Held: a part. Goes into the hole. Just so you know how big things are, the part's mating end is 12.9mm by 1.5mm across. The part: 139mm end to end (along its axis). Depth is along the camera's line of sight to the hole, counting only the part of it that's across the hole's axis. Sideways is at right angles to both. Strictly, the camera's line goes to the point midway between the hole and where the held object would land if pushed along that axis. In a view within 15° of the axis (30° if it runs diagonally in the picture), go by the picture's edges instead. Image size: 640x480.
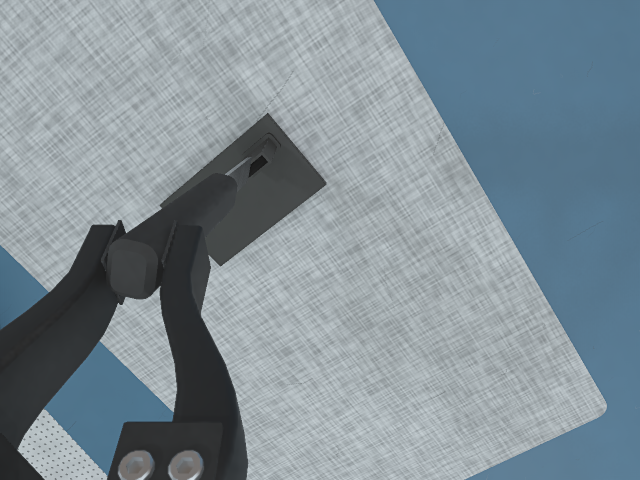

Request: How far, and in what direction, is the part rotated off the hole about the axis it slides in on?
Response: 39 degrees counterclockwise
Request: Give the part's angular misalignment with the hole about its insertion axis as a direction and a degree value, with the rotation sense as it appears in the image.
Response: anticlockwise 39 deg
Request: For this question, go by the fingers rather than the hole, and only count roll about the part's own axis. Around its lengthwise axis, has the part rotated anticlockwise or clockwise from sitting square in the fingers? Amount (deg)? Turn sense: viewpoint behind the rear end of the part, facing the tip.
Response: Clockwise, 12°
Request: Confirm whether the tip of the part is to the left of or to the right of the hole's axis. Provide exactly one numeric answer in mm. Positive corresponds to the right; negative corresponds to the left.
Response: -2
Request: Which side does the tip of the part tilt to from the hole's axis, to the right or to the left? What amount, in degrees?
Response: Right, 6°
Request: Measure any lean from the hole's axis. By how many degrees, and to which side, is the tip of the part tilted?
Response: 6° to the right
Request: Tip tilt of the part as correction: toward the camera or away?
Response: As correction, the tip should be tilted 3° toward the camera.
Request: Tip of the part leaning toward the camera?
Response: No
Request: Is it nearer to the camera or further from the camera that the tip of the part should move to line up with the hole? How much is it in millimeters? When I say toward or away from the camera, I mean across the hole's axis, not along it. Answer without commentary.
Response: Further, 1 mm
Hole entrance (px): [253, 168]
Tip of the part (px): [249, 168]
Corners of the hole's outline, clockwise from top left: [238, 174], [261, 154], [268, 162], [244, 181]
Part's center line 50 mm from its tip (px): [223, 190]
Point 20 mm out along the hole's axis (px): [247, 180]
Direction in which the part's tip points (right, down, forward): [0.06, -0.32, 0.95]
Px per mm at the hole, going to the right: 2.0
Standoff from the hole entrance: 5 mm
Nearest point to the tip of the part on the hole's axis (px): [251, 171]
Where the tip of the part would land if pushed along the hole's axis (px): [250, 165]
